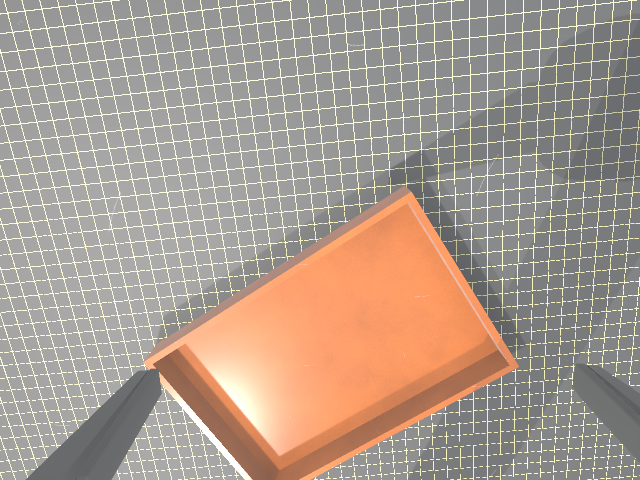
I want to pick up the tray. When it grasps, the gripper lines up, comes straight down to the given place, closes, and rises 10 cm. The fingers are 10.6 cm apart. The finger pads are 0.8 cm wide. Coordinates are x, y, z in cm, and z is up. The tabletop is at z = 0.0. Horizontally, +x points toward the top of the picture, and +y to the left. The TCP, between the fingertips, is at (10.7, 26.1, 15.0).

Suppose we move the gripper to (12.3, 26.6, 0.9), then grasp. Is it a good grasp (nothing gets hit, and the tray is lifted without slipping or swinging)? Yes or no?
No

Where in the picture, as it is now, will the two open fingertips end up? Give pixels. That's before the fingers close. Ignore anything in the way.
(238, 208) and (429, 205)

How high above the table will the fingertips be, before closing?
0.9 cm
